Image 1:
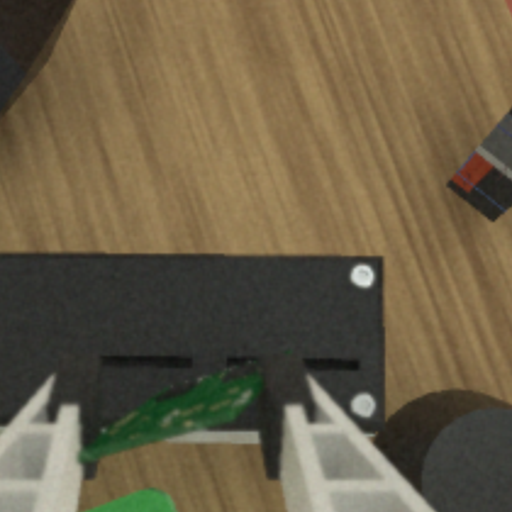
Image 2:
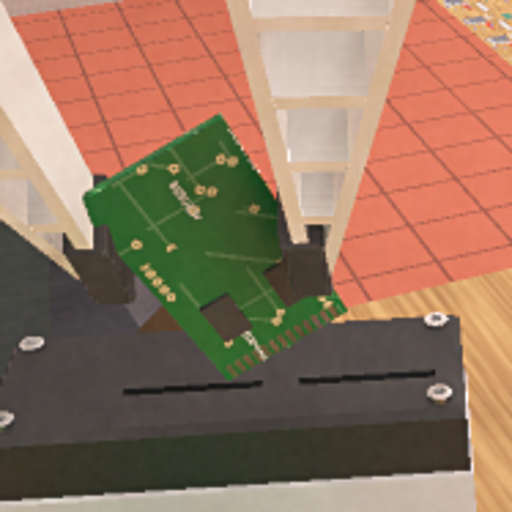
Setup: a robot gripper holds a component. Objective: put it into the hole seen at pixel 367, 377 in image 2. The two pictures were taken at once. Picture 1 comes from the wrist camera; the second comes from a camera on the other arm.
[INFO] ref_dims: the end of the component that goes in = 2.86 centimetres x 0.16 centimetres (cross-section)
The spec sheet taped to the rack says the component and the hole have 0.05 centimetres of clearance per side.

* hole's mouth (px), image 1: (292, 363)
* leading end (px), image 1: (228, 372)
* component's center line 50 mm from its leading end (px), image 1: (147, 438)
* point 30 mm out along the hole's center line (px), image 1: (310, 343)
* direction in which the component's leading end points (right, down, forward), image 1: [0.31, -0.20, 0.93]
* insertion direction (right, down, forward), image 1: [0.04, 0.12, 0.99]
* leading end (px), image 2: (287, 344)
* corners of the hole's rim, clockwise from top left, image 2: (298, 378), (435, 370), (435, 376), (298, 385)
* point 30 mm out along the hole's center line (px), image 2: (348, 248)
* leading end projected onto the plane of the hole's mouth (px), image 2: (297, 391)
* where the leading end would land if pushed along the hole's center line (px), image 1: (226, 378)
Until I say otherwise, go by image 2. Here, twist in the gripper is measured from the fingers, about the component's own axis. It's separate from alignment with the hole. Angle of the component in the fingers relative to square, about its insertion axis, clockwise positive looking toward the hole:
-20°
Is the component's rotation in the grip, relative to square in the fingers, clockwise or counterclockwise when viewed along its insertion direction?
Counterclockwise
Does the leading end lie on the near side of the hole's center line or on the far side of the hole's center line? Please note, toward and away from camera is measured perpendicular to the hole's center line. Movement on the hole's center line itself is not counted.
near side
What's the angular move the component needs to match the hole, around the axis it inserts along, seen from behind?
18 degrees clockwise
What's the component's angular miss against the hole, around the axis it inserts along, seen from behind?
18 degrees counterclockwise
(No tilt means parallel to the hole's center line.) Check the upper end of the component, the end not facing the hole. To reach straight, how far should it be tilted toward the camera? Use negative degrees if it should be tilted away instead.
-17°
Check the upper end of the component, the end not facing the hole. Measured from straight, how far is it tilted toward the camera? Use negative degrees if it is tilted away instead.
17°
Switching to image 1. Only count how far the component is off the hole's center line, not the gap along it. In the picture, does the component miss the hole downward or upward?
It misses downward in the picture.
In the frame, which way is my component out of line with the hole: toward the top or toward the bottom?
bottom
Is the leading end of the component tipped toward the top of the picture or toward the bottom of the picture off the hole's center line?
up
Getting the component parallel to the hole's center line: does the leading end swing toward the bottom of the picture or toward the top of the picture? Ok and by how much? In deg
down, 18 deg
